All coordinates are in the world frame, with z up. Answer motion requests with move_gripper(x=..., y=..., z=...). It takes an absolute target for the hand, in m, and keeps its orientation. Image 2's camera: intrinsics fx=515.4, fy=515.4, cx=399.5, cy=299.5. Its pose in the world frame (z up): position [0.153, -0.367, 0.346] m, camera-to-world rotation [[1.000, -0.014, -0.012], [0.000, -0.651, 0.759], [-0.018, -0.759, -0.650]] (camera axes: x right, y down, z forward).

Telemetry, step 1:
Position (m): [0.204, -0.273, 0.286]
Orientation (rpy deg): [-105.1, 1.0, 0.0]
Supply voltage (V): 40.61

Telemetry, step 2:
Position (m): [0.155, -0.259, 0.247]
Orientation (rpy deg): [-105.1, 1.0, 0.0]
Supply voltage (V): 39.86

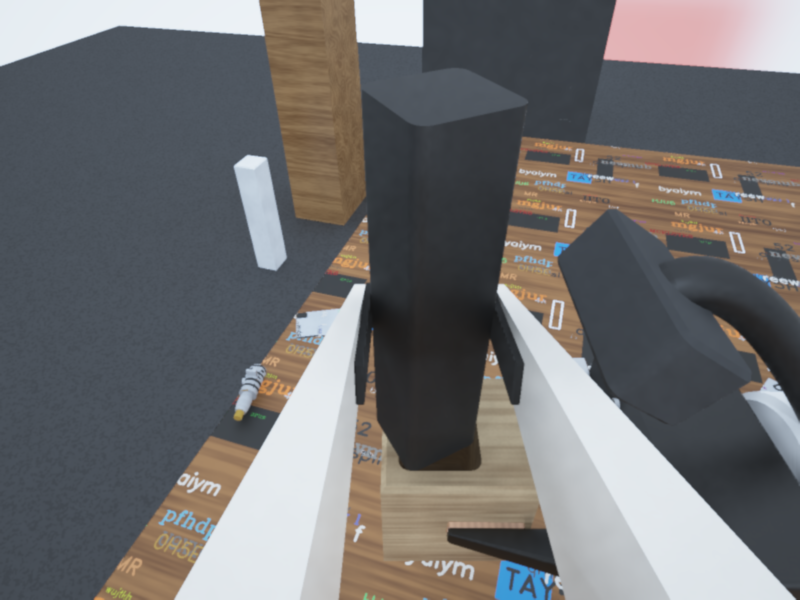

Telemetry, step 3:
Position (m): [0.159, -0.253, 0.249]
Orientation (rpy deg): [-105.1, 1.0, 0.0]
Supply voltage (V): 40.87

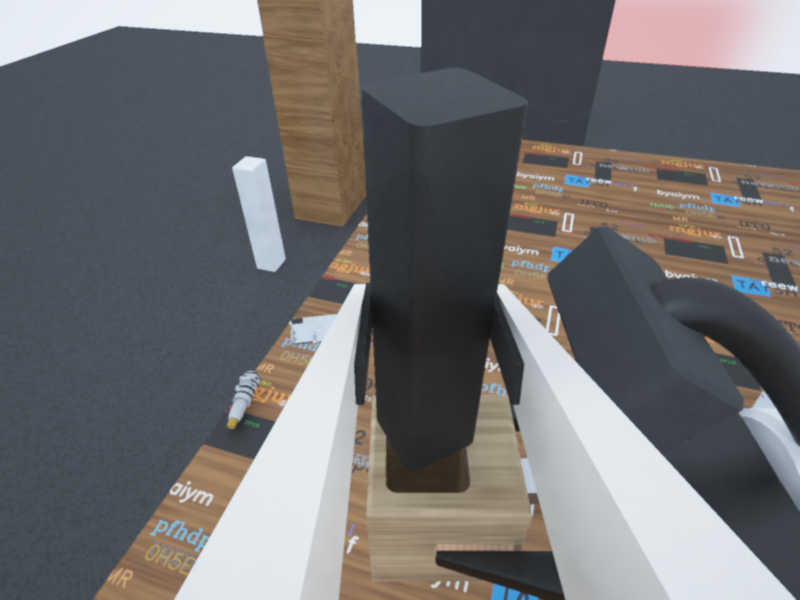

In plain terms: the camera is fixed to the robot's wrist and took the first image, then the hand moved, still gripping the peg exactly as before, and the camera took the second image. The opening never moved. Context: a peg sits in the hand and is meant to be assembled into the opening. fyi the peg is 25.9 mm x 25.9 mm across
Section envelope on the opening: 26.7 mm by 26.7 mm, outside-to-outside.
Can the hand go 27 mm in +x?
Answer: move_gripper(x=0.186, y=-0.253, z=0.249)

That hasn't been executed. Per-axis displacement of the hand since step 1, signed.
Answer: [-0.045, 0.020, -0.037]
